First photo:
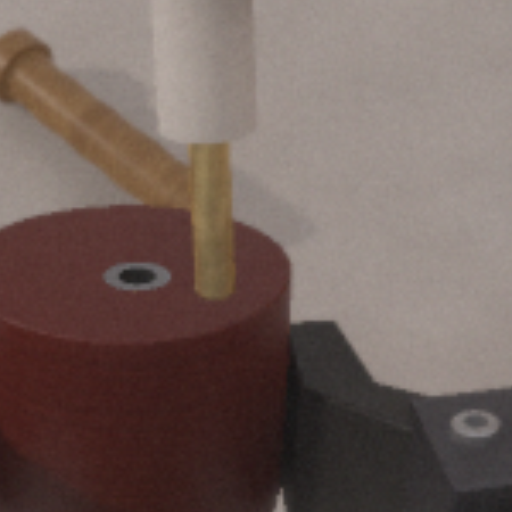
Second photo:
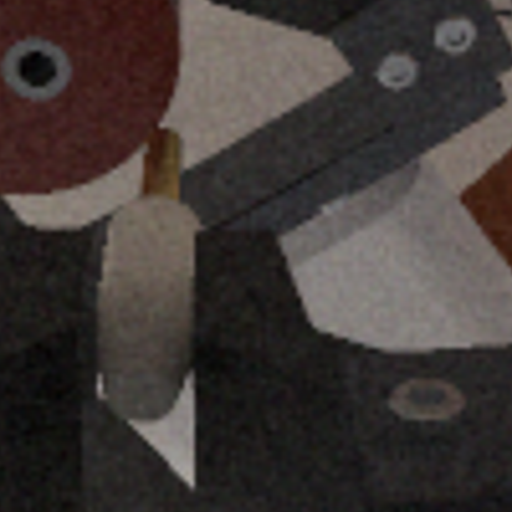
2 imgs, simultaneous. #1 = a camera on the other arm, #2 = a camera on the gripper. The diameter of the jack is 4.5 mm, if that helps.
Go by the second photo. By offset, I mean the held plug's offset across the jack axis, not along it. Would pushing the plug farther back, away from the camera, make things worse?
Yes
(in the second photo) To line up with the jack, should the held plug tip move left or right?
Left
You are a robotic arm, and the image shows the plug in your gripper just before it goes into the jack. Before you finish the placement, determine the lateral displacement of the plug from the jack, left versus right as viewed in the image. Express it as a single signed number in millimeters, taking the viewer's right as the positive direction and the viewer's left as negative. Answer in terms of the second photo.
+15 mm
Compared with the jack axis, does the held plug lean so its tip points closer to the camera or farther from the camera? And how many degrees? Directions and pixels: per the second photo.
4° closer
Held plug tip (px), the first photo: (215, 294)
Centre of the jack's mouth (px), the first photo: (137, 276)
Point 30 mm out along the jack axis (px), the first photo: (135, 23)
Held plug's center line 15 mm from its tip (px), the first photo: (209, 157)
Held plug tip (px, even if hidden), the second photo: (164, 140)
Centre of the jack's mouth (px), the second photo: (36, 69)
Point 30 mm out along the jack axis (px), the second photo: (0, 205)
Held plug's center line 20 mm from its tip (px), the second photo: (154, 245)
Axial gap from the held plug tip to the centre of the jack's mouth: 4 mm
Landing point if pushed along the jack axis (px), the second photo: (165, 122)
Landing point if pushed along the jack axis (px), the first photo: (215, 331)
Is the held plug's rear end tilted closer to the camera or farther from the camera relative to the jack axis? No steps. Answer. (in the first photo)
Closer
